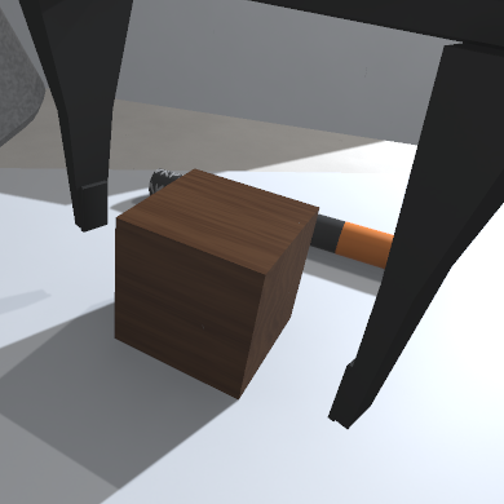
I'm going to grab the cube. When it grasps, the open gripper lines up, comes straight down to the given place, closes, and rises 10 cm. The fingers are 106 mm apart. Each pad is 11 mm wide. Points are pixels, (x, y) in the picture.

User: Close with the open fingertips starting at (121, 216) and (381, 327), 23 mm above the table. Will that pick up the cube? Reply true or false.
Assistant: true
